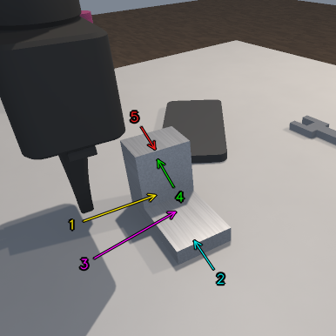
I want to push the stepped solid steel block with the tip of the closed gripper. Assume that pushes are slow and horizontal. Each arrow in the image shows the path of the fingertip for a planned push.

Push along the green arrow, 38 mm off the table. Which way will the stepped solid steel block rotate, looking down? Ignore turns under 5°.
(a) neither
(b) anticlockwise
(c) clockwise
a
